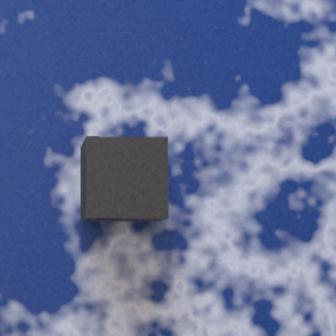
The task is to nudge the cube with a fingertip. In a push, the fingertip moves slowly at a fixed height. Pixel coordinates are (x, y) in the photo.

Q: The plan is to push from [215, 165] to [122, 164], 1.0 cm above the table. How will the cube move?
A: It slides, and turns counterclockwise by about 55° (seen from above).
